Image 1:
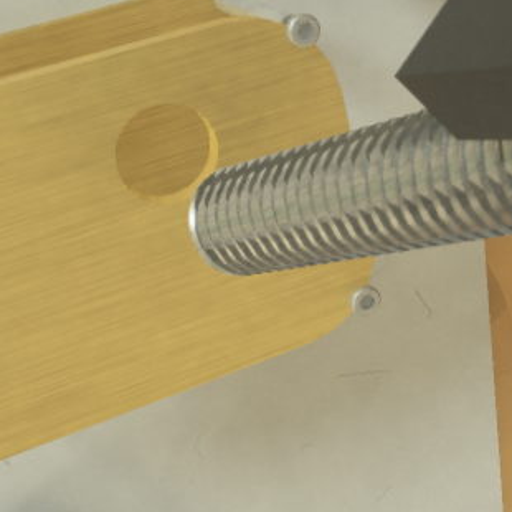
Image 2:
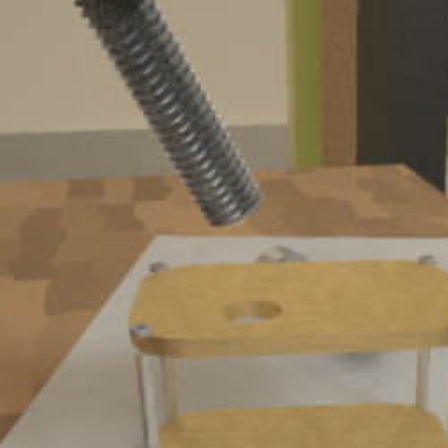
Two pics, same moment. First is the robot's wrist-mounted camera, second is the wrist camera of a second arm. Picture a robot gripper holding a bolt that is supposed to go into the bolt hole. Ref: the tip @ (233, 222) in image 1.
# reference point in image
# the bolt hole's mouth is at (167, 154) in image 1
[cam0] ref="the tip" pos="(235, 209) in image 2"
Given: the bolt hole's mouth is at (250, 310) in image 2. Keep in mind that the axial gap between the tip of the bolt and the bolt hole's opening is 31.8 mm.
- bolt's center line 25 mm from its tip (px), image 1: (320, 203)
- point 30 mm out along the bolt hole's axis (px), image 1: (204, 191)
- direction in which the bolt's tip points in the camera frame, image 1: [-0.66, 0.16, 0.74]
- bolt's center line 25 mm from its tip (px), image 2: (197, 144)
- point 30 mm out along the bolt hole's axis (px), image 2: (246, 220)
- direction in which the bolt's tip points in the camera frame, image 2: [0.37, 0.69, 0.63]
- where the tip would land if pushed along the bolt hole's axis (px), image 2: (240, 304)
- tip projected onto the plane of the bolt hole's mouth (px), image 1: (191, 179)

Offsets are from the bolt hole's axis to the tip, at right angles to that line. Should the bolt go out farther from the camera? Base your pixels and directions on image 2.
No

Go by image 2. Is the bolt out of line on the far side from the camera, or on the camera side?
On the far side from the camera, 6.6 mm.

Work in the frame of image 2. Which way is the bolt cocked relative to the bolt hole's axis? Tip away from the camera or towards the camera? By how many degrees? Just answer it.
16° away

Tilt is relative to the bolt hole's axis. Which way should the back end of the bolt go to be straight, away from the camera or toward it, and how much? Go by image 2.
Away from the camera, 16 degrees.

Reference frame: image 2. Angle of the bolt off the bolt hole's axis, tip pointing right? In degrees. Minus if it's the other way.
24

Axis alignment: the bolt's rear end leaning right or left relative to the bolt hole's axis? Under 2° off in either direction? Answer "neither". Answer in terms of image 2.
left

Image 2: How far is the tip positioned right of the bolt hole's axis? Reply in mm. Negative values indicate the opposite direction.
-3.2

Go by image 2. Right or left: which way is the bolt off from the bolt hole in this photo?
It's off to the left.

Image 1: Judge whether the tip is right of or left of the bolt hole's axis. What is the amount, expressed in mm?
4.6 mm right

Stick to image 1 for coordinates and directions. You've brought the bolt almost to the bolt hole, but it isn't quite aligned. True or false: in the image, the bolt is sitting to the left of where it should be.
False
